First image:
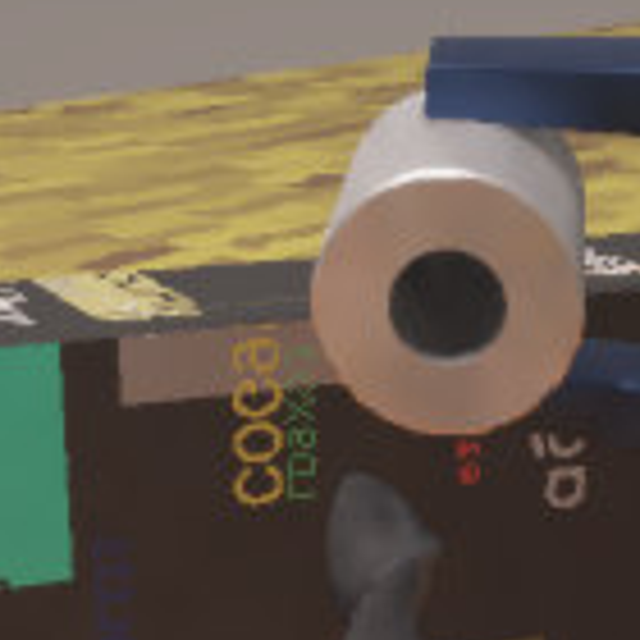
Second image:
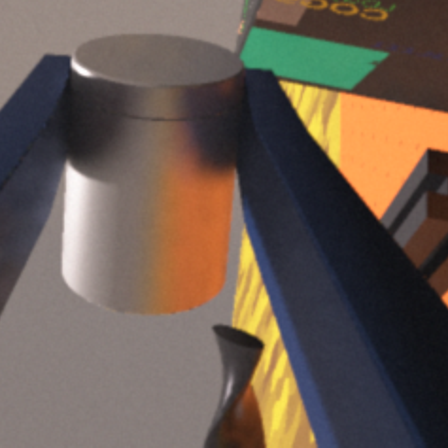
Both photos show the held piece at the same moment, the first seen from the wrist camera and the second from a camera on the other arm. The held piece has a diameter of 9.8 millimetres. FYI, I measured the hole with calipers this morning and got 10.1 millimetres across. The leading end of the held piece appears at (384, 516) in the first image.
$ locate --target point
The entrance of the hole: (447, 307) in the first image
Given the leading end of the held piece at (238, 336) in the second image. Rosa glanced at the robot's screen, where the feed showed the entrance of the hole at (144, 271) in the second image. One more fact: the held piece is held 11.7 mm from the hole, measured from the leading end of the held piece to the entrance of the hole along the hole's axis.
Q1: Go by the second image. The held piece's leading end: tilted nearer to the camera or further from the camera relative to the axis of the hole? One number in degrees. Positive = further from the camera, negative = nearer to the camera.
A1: 7
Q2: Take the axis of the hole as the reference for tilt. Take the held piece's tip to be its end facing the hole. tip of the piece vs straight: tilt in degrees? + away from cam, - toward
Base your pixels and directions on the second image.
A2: +7°
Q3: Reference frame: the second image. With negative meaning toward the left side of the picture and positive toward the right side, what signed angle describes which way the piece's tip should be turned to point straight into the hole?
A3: +3°
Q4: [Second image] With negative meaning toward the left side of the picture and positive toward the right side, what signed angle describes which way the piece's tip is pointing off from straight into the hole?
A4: -3°
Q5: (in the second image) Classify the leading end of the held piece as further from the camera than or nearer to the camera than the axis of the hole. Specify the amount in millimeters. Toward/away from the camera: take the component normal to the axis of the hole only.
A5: Further, 4.4 mm
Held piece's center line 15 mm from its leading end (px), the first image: (391, 602)
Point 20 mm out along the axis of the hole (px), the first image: (433, 389)
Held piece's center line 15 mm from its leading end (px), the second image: (235, 431)
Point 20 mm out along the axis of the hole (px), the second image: (135, 394)
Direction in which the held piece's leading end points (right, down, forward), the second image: [0.02, -0.99, -0.11]
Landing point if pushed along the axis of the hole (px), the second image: (244, 265)
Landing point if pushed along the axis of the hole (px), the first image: (394, 464)
